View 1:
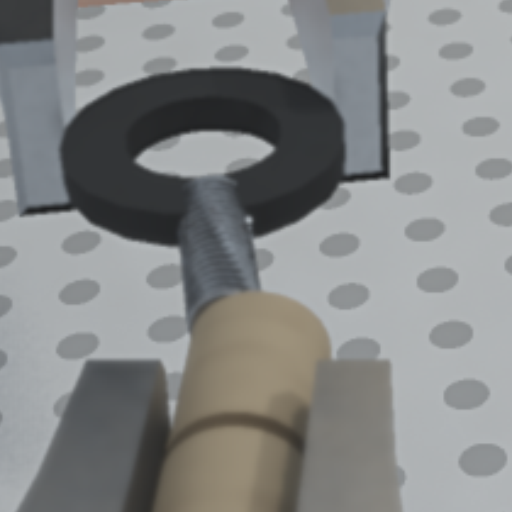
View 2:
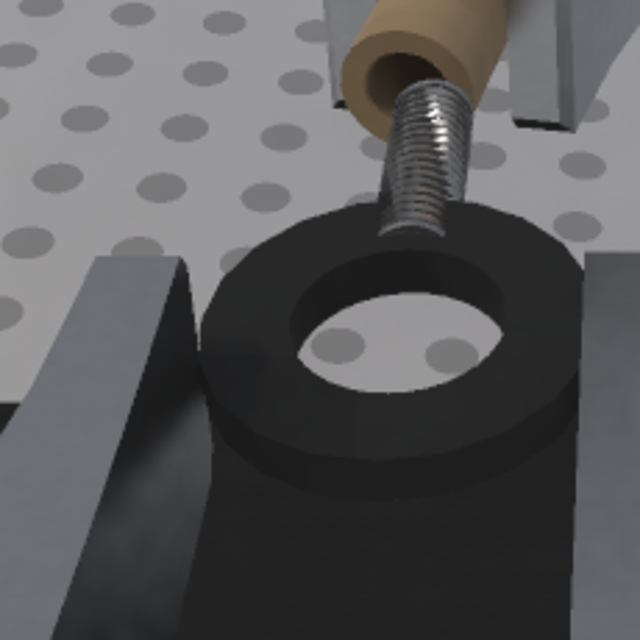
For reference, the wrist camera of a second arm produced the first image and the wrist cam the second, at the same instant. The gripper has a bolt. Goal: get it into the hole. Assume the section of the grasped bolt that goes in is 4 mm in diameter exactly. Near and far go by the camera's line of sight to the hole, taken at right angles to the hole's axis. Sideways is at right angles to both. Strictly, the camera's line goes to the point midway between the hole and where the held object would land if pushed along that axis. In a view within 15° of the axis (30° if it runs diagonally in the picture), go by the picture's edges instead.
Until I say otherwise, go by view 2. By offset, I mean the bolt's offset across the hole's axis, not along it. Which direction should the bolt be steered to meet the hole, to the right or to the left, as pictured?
It should be steered to the left.
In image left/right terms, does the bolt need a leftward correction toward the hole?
Yes
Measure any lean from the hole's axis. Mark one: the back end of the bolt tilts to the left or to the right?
right
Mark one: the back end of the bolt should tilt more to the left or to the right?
left
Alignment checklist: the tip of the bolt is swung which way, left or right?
left
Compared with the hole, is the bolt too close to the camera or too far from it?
Too close
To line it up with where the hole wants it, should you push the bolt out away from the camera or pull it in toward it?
Push out
